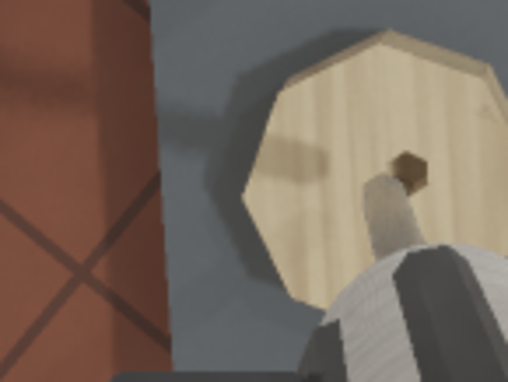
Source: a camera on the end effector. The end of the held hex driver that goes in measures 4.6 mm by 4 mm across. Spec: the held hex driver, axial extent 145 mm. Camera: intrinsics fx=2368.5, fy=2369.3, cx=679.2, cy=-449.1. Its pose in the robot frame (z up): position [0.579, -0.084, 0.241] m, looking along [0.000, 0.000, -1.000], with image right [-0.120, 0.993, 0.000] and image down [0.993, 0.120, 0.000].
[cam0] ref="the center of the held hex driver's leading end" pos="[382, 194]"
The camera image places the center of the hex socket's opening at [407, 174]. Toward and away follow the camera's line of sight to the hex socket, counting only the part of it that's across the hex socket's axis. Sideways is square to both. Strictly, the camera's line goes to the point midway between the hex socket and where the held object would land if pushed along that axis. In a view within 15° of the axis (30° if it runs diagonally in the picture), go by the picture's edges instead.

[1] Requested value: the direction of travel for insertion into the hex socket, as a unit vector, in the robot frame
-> [0.00, 0.00, -1.00]
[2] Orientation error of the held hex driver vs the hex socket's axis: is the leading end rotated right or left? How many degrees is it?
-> left, 6 degrees
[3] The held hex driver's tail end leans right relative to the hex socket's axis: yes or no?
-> yes
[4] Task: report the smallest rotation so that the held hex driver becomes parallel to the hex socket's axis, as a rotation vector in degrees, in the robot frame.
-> [9, 8, 0]
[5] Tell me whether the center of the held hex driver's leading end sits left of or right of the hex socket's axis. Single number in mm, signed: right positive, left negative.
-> -1.5
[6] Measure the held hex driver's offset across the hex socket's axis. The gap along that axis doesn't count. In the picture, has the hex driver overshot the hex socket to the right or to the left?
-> It has overshot to the left.
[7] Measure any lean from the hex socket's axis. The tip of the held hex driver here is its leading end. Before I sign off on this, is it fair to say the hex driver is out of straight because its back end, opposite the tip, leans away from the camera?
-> No
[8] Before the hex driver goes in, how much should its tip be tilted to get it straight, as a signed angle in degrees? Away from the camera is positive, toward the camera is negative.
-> -10°
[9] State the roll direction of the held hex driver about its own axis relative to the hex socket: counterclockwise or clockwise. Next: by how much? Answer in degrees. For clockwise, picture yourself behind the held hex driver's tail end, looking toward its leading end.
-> clockwise, 4 degrees
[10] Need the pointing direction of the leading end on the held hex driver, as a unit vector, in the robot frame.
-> [0.14, -0.15, -0.98]
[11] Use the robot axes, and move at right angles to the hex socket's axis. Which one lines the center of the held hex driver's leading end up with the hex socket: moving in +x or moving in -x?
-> +x
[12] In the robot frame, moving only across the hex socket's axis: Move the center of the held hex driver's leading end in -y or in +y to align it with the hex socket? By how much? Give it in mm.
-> +y, 1.3 mm
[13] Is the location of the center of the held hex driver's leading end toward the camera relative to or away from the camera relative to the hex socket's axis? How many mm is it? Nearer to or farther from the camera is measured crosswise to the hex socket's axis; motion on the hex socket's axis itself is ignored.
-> toward, 0.5 mm
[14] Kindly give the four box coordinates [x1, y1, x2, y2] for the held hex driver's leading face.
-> [362, 172, 402, 216]
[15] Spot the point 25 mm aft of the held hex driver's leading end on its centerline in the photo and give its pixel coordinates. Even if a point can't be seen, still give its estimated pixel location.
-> [394, 233]
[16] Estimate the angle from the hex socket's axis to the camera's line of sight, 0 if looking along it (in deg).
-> 16 degrees
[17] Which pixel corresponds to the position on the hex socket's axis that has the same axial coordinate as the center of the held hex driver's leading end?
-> [393, 204]
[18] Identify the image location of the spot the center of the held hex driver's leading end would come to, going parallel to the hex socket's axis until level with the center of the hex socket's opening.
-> [396, 164]
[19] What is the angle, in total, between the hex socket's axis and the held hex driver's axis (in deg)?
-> 12 degrees
